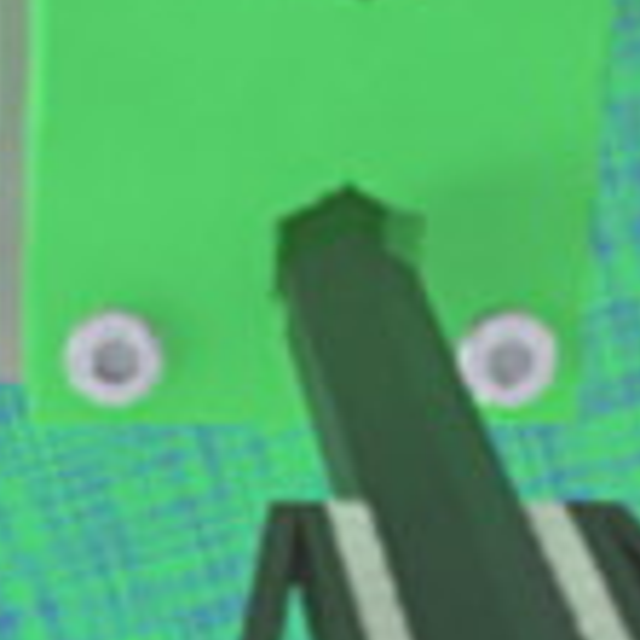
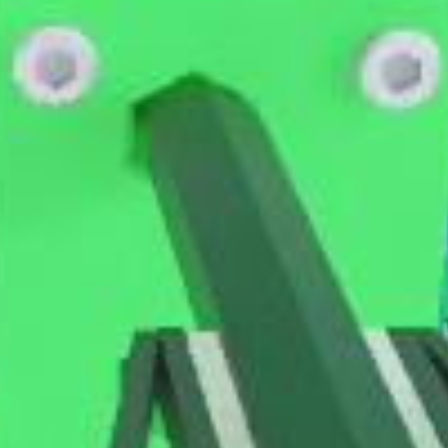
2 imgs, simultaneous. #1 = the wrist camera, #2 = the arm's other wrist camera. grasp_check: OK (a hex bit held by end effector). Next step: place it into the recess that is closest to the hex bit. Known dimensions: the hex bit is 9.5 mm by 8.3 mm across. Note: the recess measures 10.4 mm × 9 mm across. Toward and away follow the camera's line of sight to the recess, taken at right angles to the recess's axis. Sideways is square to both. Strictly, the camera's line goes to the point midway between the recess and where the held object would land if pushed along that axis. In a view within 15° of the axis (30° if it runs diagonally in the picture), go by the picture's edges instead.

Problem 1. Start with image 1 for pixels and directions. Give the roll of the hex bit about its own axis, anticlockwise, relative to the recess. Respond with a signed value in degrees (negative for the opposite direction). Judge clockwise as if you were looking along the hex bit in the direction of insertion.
1
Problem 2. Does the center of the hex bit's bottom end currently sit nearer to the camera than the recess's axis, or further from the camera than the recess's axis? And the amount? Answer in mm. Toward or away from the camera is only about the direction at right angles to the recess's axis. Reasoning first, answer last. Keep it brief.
Image 1: tip at [347, 296], recess at [347, 261]
Image 2: tip at [202, 139], recess at [190, 136]
Let g be the gap along the axis, d the offset away from image 1's camera, and s the offset to the right in image 1
s ≈ -0.9 mm
In image 1 it looks 2.1 mm out along the axis: 0.38 g + 0.92 d + 0.01 s = 2.1
In image 2 it looks 0.5 mm out along the axis: 0.42 g - 0.9 d + 0.11 s = 0.5
Solving: g = 3.4 mm, d = 0.9 mm
Final answer: 0.9 mm further
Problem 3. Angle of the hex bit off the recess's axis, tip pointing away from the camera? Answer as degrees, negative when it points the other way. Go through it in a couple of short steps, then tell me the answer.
If it were straight, the hex bit would be seen about 23° from end-on
It's seen about 24° from end-on
Its back end leans 24 - 23 = 1° further from the camera, so its tip points nearer to the camera
Final answer: -1
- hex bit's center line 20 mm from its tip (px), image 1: [398, 433]
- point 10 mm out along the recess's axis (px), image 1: [373, 317]
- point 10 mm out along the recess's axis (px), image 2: [207, 191]
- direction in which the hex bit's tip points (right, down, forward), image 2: [0.00, -0.31, 0.95]
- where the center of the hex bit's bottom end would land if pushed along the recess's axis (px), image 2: [196, 122]
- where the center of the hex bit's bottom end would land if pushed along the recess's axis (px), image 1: [339, 278]
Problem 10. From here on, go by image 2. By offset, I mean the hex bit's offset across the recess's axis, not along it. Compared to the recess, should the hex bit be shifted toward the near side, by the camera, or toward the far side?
Toward the far side, 1.0 mm.
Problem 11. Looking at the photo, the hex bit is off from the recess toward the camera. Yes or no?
Yes
